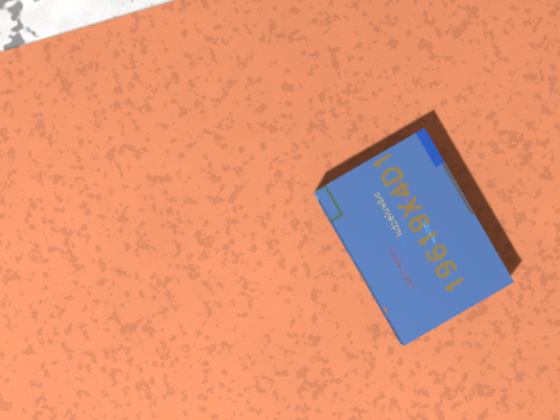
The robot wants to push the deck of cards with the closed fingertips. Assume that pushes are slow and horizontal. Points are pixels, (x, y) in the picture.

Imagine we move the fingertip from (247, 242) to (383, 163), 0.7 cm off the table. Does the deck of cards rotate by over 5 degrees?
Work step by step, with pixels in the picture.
In the picture, it goes mostly right.
The center of mass is at (412, 237).
The push's line passes above the center of mass.
Pushing right, above the center of mass, turns it clockwise.
Answer: Yes.
